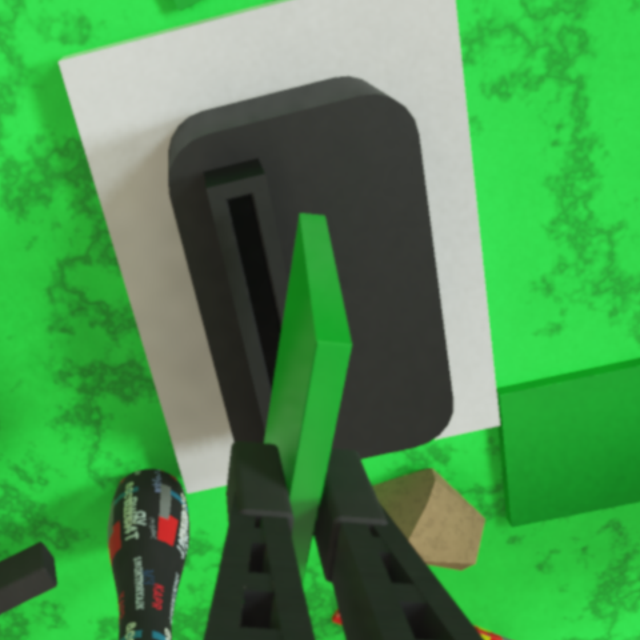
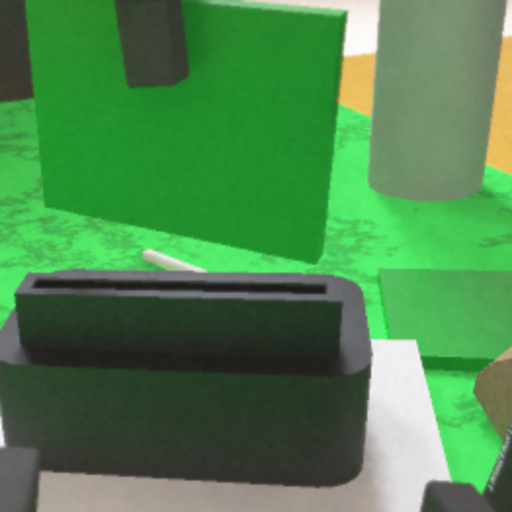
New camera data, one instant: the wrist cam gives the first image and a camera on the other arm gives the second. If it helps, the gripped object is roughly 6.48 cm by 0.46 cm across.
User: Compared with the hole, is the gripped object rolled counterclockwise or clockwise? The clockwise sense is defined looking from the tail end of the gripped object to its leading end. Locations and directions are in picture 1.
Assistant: clockwise

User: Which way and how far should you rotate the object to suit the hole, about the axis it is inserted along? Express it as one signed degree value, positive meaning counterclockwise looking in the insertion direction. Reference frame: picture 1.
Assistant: +19°

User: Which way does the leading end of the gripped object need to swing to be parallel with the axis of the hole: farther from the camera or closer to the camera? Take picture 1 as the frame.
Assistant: farther

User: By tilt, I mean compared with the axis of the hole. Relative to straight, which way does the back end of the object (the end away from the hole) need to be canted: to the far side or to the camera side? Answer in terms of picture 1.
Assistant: Camera side

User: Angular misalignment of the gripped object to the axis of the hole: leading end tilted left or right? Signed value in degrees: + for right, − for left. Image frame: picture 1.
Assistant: 6

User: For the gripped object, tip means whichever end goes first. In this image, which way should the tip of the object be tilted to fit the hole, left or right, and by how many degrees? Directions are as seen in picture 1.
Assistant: Left, 6 degrees
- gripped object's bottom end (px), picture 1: (287, 368)
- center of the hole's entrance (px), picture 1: (272, 343)
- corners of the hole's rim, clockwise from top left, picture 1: (227, 200), (251, 194), (311, 466), (290, 471)
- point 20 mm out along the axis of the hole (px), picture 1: (284, 388)
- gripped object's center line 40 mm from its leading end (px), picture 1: (295, 498)
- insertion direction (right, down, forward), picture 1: [-0.02, -0.41, 0.91]
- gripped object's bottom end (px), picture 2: (175, 230)
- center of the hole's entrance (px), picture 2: (176, 285)
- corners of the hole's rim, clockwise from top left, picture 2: (37, 278), (325, 284), (325, 293), (32, 287)
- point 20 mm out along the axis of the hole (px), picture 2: (173, 199)
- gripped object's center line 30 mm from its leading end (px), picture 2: (175, 94)
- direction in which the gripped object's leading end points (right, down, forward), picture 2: [0.04, 0.82, 0.56]
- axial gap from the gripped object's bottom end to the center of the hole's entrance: 12.6 mm
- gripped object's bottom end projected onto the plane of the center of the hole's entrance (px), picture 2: (176, 282)
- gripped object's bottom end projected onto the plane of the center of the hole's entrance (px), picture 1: (279, 341)
